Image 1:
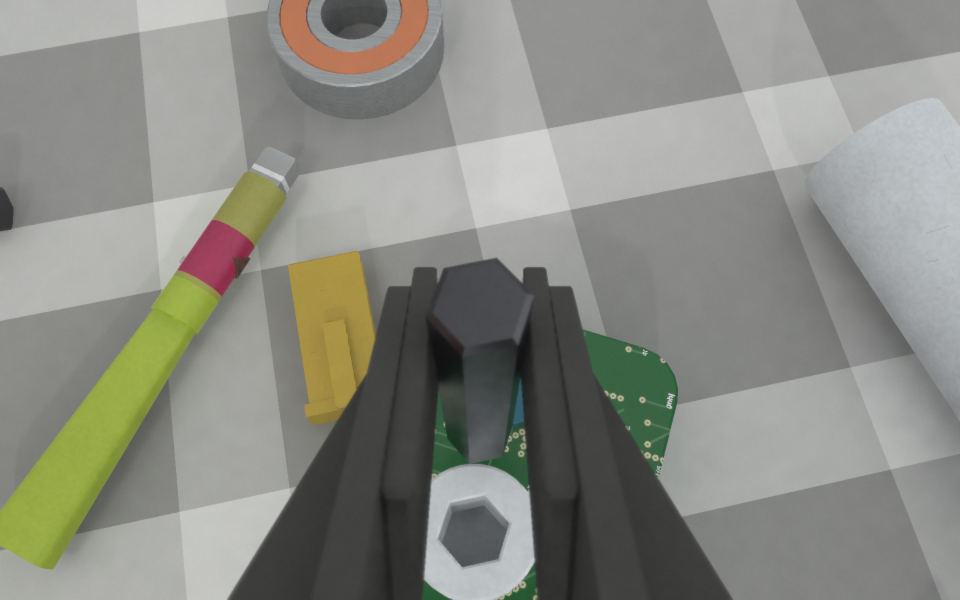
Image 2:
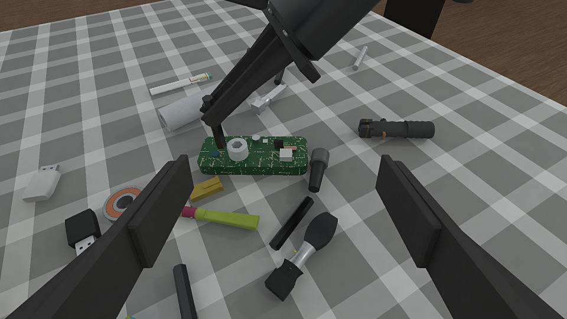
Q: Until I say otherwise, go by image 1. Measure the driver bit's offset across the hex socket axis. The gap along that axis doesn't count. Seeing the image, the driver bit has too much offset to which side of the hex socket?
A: The right
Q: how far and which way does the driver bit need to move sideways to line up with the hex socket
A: 1 mm left
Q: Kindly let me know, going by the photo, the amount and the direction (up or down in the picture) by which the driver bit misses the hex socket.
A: Up, 12 mm
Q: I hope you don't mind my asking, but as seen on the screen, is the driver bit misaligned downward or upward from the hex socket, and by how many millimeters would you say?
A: Upward, 12 mm
